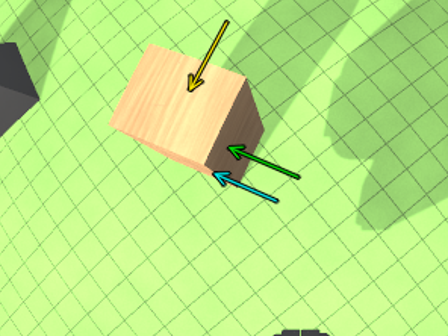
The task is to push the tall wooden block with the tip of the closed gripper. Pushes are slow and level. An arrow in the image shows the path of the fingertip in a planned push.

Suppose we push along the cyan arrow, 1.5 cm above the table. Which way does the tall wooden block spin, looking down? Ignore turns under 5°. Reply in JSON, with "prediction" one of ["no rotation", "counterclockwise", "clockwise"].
{"prediction": "clockwise"}
